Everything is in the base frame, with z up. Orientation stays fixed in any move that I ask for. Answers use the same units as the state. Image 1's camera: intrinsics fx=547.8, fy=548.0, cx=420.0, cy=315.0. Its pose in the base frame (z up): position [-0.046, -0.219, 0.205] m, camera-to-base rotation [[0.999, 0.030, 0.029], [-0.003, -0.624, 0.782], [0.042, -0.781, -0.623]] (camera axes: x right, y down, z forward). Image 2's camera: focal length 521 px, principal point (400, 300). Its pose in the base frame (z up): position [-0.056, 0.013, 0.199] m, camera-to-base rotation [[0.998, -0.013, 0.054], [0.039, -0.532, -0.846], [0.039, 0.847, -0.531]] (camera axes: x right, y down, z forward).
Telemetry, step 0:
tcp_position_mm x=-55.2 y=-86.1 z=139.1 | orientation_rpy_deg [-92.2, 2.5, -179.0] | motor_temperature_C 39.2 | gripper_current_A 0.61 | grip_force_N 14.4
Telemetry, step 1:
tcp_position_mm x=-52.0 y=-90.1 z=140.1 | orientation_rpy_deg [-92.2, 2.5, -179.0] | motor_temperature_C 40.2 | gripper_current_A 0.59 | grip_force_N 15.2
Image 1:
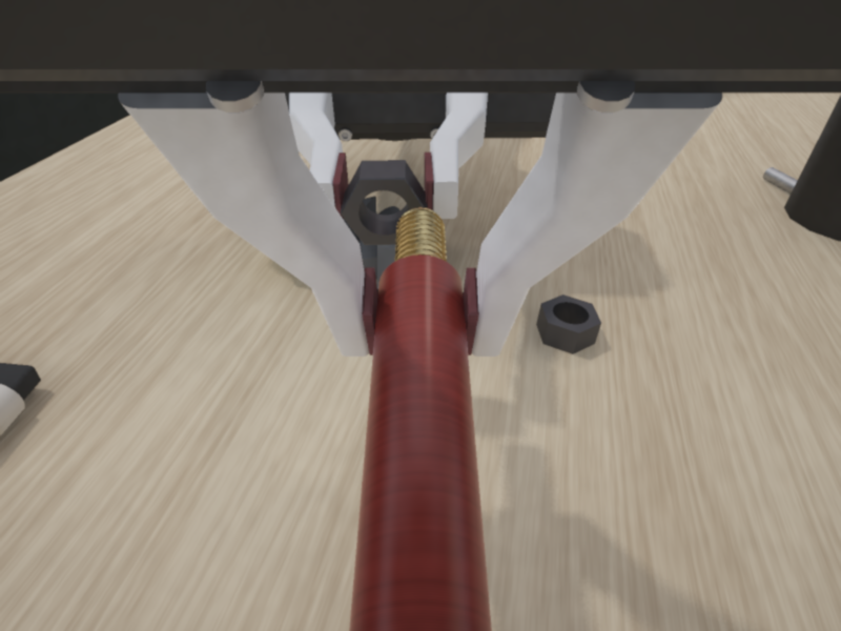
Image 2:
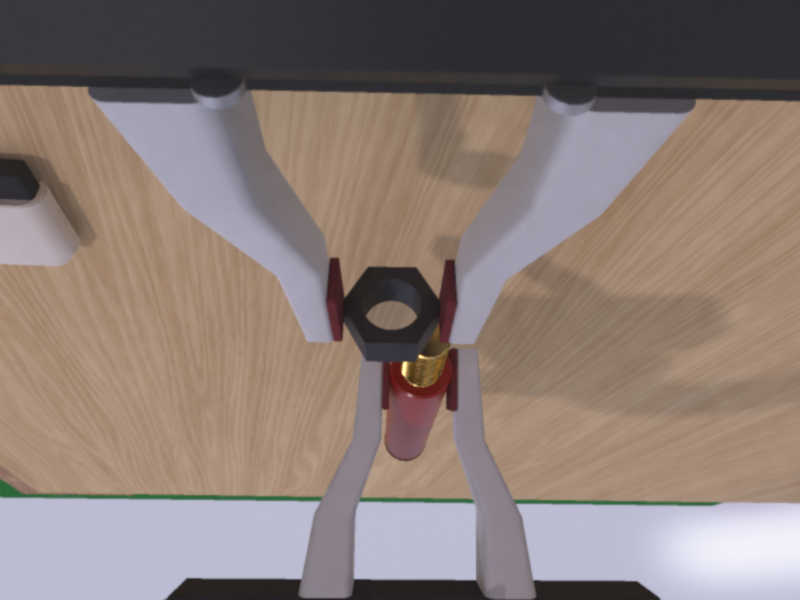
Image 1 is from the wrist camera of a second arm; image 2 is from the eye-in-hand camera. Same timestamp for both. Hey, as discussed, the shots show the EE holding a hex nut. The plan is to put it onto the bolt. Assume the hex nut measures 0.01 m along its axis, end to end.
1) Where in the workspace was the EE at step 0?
x=-55.2 y=-86.1 z=139.1
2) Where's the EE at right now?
x=-52.0 y=-90.1 z=140.1
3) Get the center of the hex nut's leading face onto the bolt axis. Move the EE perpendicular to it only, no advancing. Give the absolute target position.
x=-42.7 y=-90.1 z=140.6
